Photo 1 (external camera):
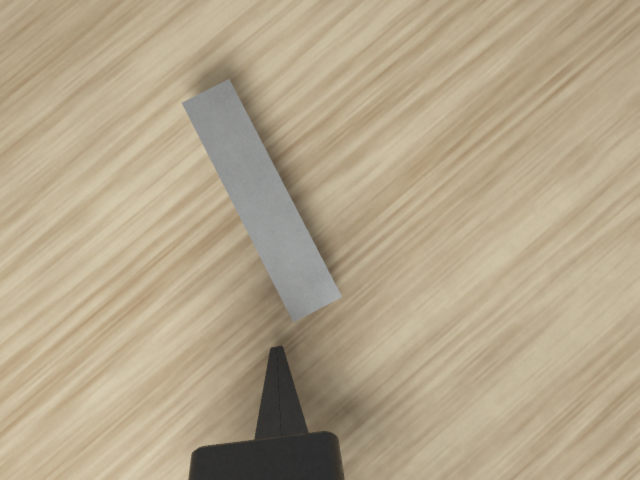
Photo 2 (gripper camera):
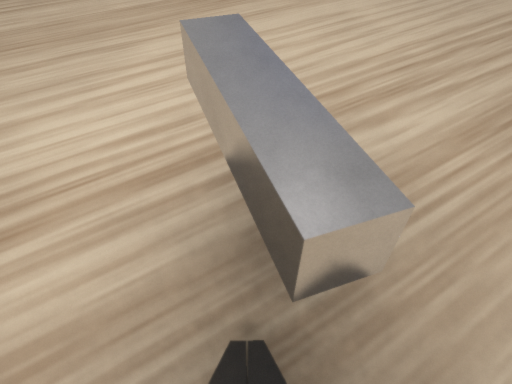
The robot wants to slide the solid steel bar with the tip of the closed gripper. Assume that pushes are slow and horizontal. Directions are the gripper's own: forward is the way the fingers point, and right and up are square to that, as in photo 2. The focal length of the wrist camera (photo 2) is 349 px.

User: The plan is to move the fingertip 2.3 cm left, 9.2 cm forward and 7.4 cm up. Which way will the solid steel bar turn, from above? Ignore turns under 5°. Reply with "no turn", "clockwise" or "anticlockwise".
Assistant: no turn

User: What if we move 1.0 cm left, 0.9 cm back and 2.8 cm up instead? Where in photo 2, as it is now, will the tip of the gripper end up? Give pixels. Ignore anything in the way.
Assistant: (196, 258)

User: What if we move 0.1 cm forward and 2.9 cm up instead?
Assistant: (246, 243)
